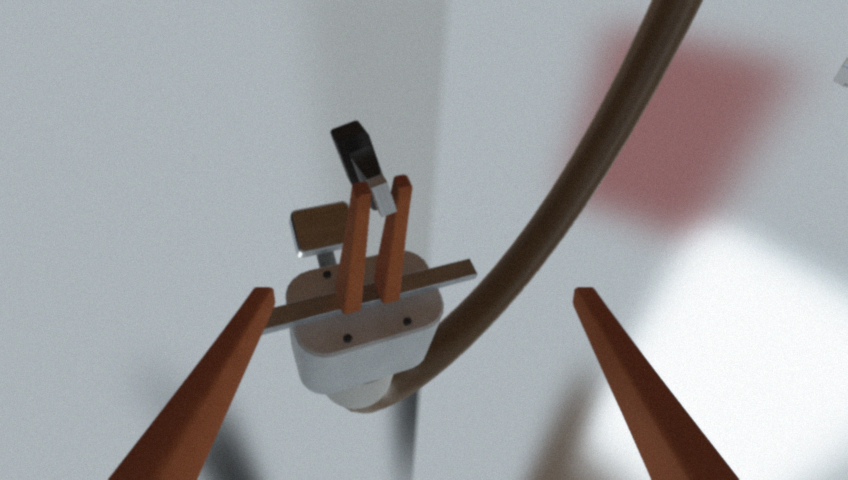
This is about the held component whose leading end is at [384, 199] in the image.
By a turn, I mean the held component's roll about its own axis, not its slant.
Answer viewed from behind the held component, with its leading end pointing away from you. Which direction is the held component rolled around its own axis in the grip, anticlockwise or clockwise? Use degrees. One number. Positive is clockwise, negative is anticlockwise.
14
